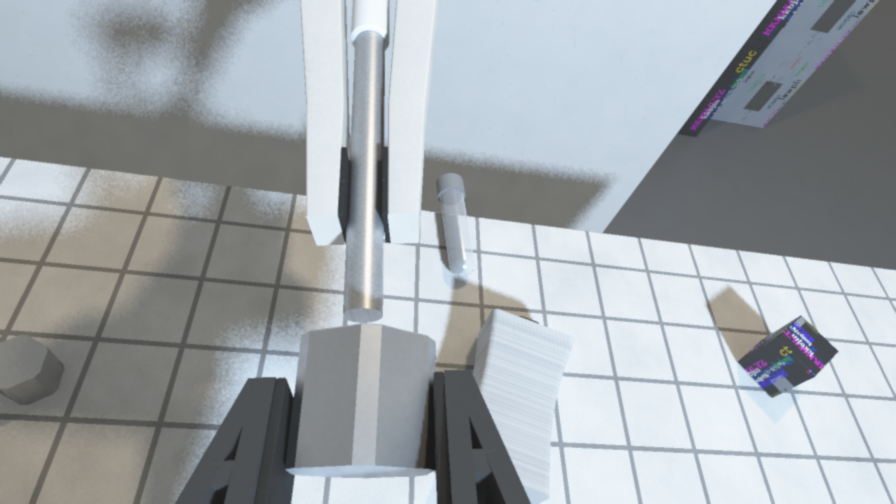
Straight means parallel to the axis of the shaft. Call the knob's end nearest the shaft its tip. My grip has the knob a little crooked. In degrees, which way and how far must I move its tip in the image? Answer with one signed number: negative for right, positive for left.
2°

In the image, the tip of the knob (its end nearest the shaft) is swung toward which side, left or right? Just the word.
right

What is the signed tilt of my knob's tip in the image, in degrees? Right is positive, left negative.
2°

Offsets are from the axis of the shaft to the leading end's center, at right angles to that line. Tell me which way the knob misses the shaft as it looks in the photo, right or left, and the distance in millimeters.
Right, 1.0 millimeters

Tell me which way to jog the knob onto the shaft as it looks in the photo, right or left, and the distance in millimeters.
Left, 1.0 millimeters

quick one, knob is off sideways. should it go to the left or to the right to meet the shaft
to the left

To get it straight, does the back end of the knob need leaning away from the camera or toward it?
Toward the camera

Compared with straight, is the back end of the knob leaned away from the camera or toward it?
Away from the camera

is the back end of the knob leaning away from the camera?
yes

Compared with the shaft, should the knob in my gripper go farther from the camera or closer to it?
It should go farther from the camera.
